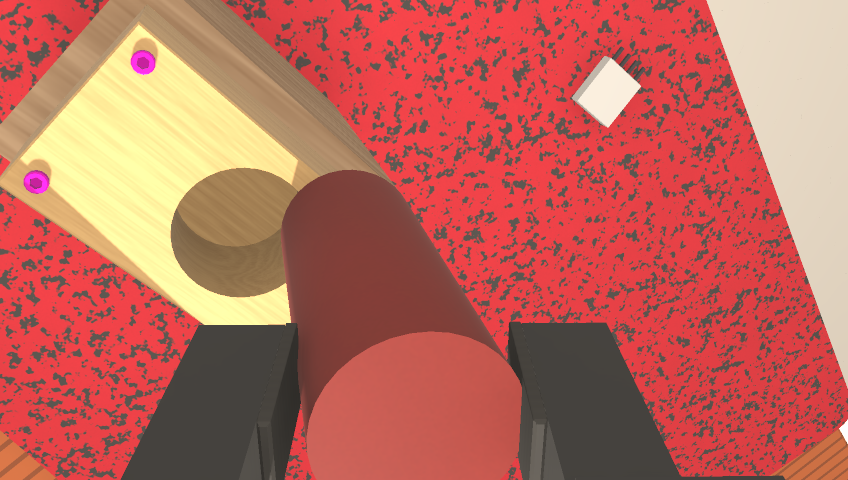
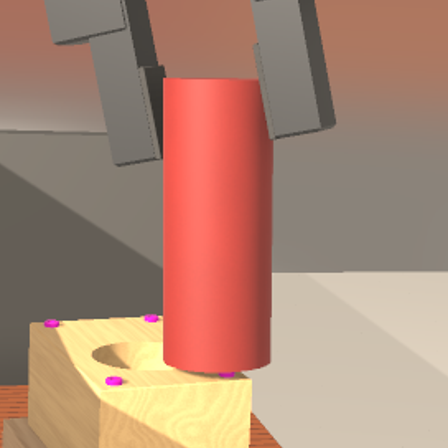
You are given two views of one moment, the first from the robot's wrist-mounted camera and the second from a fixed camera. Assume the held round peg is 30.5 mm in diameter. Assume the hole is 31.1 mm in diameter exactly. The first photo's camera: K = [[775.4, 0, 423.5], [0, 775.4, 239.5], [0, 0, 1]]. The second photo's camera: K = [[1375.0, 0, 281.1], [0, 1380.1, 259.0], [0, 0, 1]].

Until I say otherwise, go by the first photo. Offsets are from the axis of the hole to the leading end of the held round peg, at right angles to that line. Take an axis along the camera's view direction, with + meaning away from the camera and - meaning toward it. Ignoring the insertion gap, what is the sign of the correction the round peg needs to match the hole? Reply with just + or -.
-

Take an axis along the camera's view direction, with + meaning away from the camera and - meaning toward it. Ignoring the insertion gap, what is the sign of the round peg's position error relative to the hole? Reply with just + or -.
+

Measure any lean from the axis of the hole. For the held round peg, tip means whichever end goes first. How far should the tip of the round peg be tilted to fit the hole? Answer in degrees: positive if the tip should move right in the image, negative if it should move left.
-3°

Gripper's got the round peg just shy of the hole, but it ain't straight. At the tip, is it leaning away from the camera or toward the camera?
Away

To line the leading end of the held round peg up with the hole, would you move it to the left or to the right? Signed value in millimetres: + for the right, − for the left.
-22.2

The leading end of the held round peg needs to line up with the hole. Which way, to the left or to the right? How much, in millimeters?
22.2 mm left
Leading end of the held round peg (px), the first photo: (348, 234)
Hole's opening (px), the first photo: (243, 234)
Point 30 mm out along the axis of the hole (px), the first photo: (253, 293)
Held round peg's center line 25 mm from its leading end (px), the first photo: (363, 276)
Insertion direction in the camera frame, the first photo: [-0.27, -0.37, 0.89]
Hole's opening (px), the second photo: (145, 355)
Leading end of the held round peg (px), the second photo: (217, 360)
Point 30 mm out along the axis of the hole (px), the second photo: (148, 254)
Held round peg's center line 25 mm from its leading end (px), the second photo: (217, 273)
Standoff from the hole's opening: 2.2 mm
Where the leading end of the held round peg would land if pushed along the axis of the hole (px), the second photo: (216, 368)
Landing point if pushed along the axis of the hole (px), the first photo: (346, 230)

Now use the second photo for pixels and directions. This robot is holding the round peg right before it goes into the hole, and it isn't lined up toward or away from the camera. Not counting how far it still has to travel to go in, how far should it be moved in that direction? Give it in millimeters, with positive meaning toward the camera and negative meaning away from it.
-10.6 mm

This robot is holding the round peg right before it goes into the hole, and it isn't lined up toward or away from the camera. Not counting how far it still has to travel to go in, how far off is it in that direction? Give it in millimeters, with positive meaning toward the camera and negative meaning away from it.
+10.6 mm
